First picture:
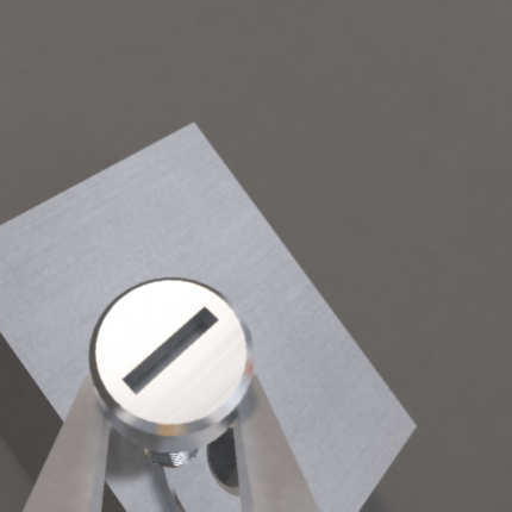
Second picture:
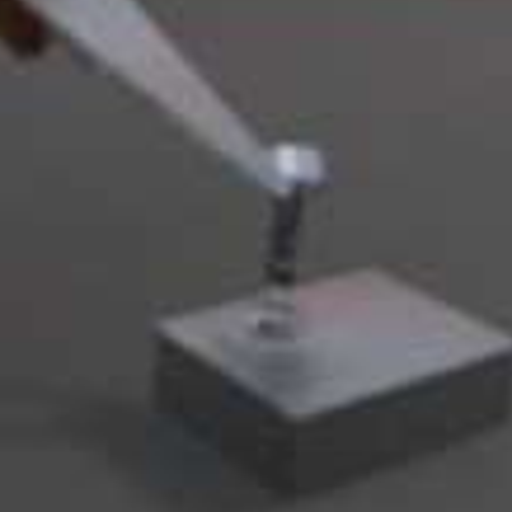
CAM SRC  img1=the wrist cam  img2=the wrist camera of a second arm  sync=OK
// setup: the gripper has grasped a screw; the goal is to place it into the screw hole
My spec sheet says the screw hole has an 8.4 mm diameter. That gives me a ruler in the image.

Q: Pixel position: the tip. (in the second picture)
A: [279, 293]

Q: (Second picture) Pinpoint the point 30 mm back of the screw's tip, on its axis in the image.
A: [294, 170]

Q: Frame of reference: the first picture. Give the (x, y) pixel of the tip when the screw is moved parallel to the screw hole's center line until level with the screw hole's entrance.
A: [164, 441]

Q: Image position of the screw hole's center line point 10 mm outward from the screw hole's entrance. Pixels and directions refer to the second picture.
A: [273, 281]

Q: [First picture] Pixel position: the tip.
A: [171, 438]

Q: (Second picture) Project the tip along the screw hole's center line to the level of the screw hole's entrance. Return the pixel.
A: [279, 301]

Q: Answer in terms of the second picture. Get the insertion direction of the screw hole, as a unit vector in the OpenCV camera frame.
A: [-0.04, 0.91, 0.40]

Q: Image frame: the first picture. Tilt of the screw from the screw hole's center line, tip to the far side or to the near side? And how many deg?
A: Far side, 28.4°

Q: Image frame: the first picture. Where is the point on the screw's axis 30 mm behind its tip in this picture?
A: [171, 363]

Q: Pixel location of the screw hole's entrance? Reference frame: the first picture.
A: [239, 455]

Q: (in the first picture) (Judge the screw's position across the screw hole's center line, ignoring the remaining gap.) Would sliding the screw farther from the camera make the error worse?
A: No

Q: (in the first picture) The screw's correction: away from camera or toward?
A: Away from the camera.

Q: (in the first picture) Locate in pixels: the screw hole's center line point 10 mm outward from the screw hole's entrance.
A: [283, 443]

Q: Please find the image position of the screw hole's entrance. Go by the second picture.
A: [270, 321]

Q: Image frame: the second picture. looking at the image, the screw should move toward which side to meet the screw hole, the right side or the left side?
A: the left side
